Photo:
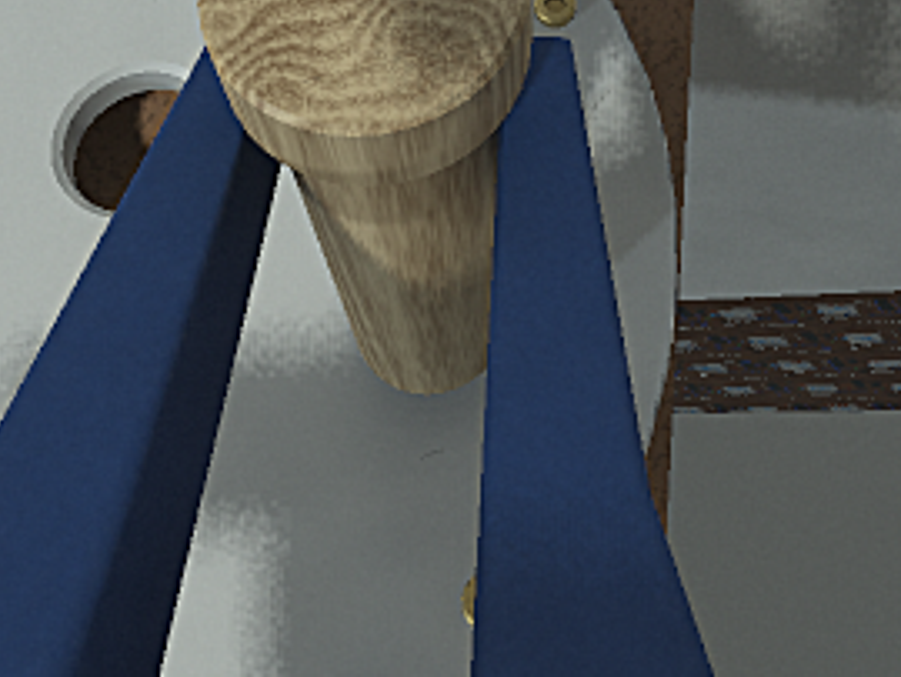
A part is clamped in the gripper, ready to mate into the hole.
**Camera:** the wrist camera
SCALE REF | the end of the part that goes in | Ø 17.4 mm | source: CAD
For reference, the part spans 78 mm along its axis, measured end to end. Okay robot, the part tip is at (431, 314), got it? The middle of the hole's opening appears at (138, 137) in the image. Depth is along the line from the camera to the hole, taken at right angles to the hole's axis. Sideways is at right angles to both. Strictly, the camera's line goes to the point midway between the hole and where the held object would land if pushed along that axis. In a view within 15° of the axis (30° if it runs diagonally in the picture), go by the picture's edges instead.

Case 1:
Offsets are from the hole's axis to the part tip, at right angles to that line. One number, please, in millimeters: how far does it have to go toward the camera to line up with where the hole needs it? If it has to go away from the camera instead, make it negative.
-36.7 mm
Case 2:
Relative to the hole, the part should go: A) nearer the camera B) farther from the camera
B
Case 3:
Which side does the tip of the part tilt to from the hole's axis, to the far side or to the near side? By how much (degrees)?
1.2 deg to the near side
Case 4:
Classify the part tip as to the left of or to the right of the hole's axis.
right
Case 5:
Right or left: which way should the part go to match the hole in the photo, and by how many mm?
Left, 23.4 mm
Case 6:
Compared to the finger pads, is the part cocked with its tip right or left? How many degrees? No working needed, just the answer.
0.0 deg
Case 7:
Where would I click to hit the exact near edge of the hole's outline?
(161, 202)
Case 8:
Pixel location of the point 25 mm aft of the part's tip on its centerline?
(417, 242)
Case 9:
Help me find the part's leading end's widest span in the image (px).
159
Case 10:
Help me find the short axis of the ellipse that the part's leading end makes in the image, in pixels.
149
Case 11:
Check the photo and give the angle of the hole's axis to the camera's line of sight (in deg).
25.8
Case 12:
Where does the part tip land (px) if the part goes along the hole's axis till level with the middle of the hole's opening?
(433, 325)
